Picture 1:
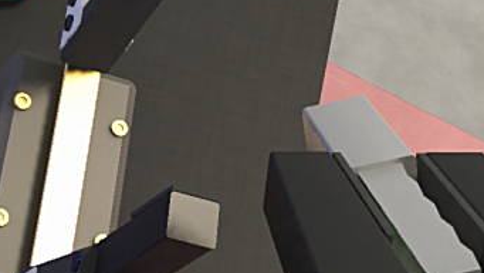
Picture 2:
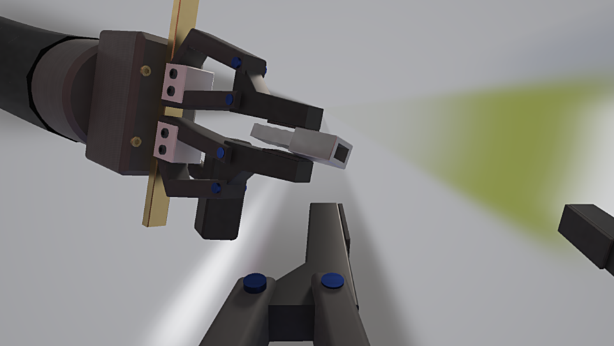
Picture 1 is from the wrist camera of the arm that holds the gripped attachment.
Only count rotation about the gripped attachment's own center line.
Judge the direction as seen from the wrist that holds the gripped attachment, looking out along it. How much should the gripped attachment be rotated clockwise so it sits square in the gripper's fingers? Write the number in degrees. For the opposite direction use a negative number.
+14
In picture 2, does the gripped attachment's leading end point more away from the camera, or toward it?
toward
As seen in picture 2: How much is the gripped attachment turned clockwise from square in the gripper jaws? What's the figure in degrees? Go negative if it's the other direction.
+14
